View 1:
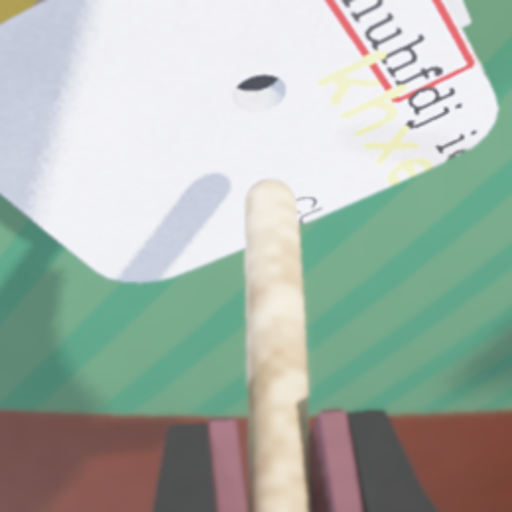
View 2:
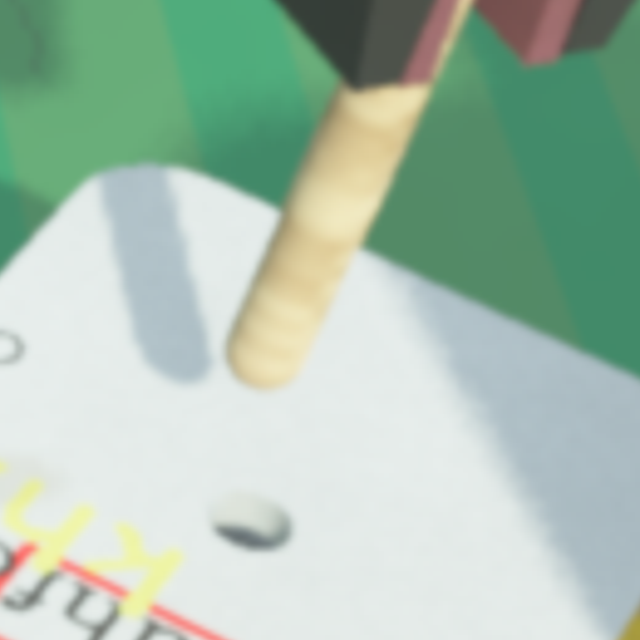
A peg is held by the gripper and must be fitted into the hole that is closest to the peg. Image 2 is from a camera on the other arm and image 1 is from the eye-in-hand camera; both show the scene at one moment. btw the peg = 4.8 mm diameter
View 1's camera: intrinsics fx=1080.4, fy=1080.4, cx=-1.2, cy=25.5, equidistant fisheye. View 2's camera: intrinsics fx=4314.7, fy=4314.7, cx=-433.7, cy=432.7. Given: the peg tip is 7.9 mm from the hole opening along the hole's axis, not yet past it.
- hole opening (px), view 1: (259, 93)
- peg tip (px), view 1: (268, 184)
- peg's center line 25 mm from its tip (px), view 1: (278, 437)
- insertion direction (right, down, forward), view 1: [0.01, -0.69, 0.72]
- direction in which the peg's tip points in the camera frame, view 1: [0.12, -0.68, 0.72]
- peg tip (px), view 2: (251, 381)
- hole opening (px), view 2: (250, 521)
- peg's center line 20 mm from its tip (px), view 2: (375, 103)
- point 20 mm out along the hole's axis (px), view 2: (339, 257)
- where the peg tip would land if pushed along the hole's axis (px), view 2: (218, 482)
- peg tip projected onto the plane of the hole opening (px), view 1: (255, 118)
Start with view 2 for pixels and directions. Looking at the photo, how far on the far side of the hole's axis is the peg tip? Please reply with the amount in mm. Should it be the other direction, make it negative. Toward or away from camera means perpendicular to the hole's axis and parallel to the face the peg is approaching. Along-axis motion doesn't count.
2
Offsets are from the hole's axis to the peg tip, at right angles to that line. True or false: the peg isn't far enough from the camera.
False
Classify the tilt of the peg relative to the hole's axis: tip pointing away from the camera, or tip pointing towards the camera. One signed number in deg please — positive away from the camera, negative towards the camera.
-4
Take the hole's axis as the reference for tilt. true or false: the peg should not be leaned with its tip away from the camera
false
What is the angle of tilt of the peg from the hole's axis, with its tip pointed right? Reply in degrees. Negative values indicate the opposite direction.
-5
